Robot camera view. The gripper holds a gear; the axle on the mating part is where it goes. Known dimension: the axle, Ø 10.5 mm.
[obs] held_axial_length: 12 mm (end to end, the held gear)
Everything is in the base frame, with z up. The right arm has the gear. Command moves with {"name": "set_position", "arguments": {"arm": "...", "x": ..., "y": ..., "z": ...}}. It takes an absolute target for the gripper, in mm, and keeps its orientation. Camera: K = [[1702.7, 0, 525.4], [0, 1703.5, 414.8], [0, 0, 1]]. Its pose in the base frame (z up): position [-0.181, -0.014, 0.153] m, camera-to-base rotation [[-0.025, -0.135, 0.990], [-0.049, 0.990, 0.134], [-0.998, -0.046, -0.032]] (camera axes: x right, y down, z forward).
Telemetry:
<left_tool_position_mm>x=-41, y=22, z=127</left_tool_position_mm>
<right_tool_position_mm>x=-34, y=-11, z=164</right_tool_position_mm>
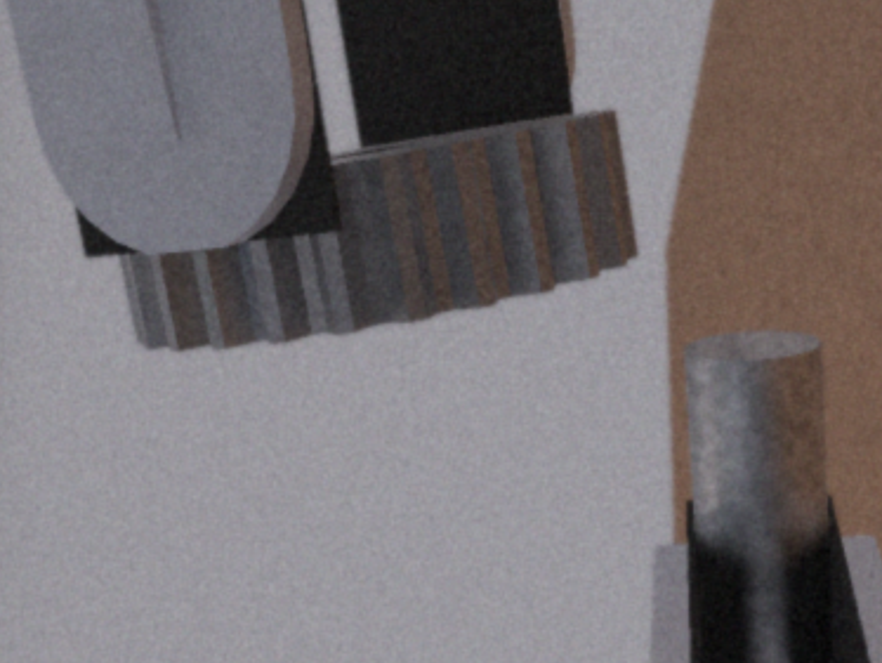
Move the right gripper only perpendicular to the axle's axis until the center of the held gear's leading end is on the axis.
{"name": "set_position", "arguments": {"arm": "right", "x": -51, "y": -13, "z": 136}}
